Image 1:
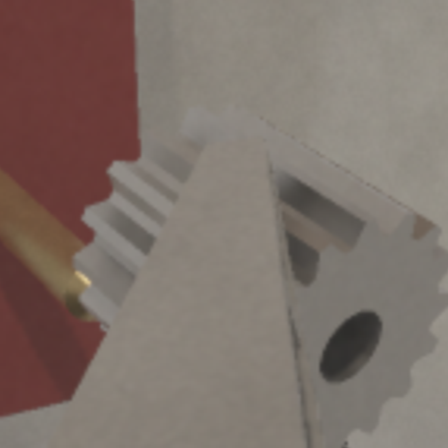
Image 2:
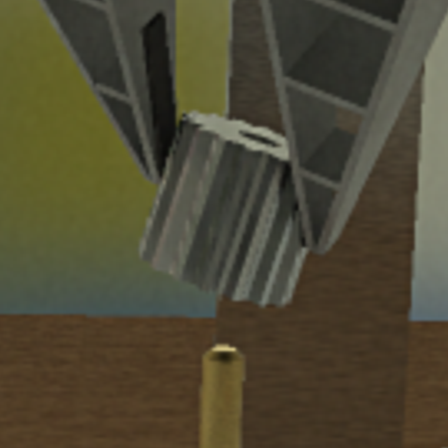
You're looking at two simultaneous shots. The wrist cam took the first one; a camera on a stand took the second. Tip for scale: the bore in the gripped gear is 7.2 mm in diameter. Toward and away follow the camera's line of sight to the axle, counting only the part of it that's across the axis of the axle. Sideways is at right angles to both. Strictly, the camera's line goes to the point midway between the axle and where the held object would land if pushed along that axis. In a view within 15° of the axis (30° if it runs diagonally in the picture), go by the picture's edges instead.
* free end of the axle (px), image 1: [98, 297]
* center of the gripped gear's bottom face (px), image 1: [184, 225]
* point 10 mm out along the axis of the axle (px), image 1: [139, 335]
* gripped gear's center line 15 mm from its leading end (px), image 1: [287, 301]
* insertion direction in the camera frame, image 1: [-0.51, -0.12, 0.85]
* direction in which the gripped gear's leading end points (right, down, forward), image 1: [-0.65, -0.29, 0.70]
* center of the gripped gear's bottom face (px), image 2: [213, 276]
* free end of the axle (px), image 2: [223, 348]
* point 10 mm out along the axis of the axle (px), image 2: [226, 285]
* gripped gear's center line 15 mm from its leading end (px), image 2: [243, 188]
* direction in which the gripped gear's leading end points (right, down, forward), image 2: [-0.33, 0.93, 0.14]
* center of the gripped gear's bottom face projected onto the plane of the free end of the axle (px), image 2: [211, 333]
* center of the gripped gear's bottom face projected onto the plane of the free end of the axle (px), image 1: [144, 195]
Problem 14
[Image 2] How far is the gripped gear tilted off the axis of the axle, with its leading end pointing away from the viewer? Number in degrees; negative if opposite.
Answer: 2
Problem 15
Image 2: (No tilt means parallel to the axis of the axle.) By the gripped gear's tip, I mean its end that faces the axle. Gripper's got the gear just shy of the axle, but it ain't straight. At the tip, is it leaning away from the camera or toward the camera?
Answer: Away
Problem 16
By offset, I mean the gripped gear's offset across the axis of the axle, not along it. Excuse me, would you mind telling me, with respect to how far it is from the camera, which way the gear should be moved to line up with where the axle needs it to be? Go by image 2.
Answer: Nearer the camera
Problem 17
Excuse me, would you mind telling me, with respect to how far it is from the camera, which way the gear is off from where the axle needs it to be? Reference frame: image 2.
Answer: Too far from the camera
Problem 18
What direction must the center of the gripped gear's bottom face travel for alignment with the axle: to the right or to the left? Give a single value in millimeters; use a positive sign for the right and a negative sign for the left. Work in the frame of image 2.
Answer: 2.1
